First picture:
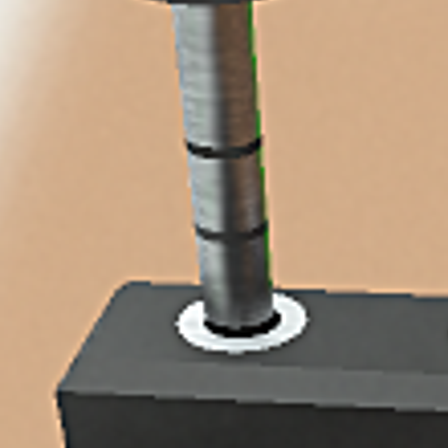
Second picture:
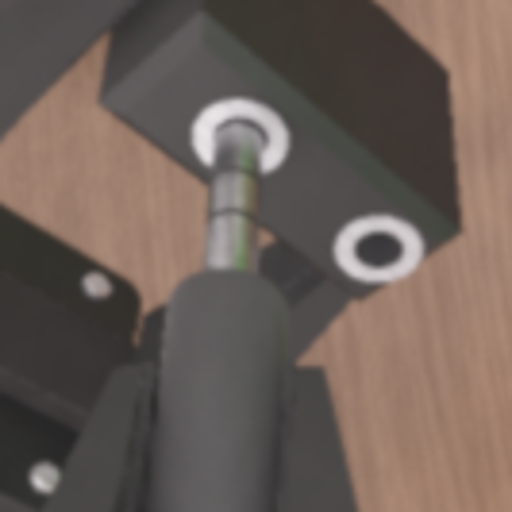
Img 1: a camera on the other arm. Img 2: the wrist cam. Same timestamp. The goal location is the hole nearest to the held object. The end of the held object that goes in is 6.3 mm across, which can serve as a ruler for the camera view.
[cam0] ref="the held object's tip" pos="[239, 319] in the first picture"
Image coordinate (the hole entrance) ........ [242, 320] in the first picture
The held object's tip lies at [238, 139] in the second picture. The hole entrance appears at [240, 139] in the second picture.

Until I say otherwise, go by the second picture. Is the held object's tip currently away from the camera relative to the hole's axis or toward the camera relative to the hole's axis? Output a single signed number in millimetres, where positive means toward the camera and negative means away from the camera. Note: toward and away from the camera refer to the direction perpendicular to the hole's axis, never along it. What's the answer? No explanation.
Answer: 0
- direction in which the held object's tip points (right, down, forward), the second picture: [-0.04, -0.76, 0.65]
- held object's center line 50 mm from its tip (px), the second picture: [218, 451]
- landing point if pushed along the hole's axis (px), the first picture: [239, 321]
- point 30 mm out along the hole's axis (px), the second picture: [227, 308]
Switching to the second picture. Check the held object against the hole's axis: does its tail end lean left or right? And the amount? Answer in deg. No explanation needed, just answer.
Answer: right, 1°
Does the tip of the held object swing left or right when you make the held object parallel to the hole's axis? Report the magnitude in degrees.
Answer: right, 1°
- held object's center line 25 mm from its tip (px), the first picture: [215, 43]
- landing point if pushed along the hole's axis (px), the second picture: [238, 138]
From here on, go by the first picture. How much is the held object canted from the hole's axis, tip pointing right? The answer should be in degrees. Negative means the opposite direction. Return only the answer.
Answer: -1
